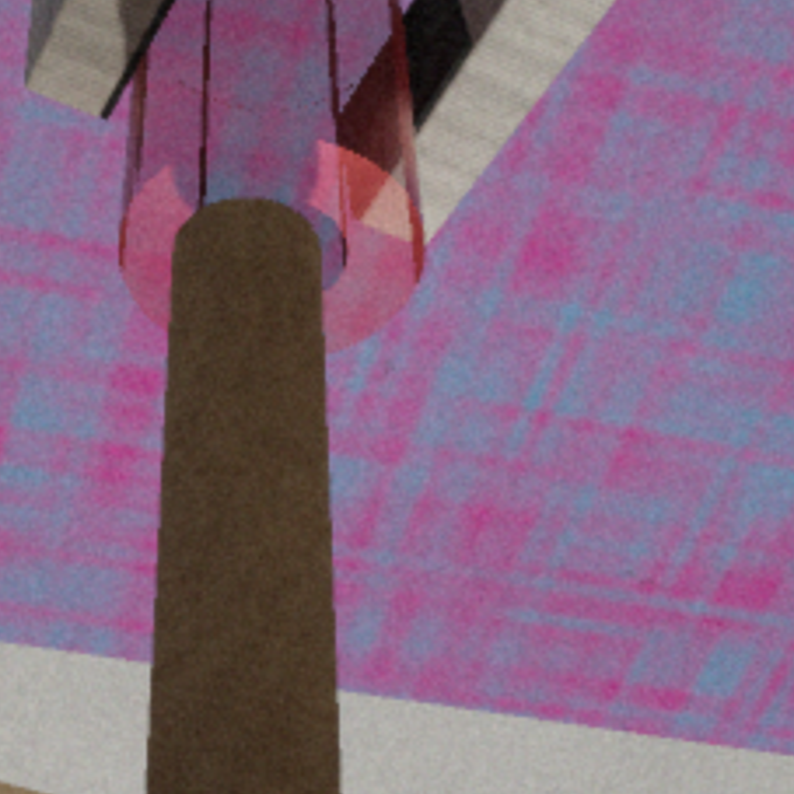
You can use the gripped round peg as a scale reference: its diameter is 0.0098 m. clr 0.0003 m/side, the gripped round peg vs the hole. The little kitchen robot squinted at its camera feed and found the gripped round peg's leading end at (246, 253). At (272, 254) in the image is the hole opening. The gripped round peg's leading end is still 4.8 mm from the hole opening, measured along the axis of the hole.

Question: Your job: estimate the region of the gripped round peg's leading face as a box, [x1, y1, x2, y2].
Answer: [172, 197, 320, 306]

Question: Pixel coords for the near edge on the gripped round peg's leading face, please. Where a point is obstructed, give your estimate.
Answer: (246, 197)

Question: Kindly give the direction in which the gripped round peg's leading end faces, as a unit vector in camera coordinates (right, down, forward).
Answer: [-0.01, -0.63, 0.77]

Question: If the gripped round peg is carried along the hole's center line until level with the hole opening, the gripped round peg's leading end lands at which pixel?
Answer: (246, 205)

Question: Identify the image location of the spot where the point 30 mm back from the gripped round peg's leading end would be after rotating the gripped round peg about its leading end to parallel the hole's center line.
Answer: (244, 630)

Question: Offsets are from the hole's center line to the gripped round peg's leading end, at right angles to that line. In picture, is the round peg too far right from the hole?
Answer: No

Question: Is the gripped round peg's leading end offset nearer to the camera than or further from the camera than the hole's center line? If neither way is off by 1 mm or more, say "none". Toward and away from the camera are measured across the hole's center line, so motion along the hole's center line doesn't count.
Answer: nearer

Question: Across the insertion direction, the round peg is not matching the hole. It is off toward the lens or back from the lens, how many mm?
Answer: Toward the lens, 4.5 mm.
